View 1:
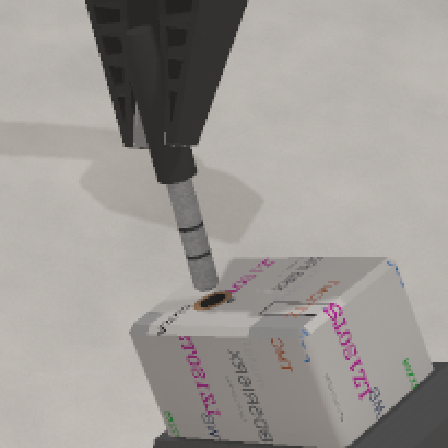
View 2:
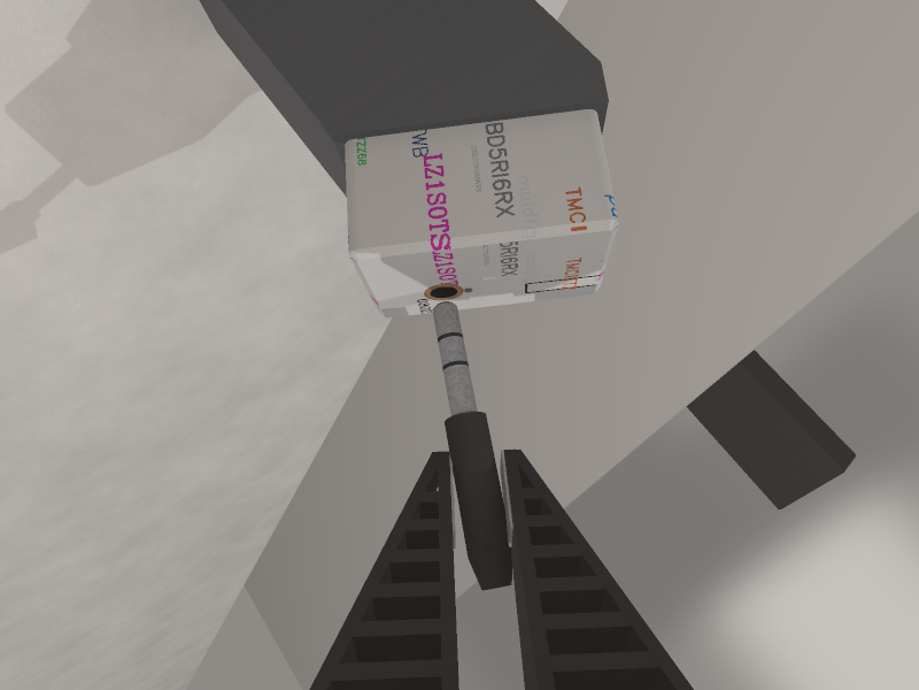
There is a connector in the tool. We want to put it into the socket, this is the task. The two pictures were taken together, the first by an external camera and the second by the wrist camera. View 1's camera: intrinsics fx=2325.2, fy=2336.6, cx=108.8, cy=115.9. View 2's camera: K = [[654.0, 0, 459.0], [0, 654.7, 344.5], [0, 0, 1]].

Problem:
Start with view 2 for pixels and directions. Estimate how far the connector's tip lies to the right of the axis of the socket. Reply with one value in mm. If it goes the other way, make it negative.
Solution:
-0.2
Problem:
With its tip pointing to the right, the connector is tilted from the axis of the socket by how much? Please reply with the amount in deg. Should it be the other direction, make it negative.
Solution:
-5
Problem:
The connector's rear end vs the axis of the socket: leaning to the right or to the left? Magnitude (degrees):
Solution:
right, 5°
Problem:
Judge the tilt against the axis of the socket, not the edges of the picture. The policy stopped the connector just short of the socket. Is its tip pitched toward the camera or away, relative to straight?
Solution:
Its tip is pitched away from the camera.
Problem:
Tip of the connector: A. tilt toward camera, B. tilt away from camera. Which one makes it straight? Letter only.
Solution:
A
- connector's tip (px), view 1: (207, 287)
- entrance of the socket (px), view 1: (212, 300)
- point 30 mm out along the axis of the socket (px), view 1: (171, 191)
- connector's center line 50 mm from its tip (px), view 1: (157, 99)
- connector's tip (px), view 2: (444, 305)
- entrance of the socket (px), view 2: (443, 292)
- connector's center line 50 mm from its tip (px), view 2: (481, 503)
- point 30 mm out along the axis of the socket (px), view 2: (453, 406)
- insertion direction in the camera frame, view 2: [-0.09, -0.94, 0.33]
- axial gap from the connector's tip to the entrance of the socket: 3.6 mm
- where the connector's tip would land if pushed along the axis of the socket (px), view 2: (443, 292)
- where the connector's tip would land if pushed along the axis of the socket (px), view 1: (212, 300)
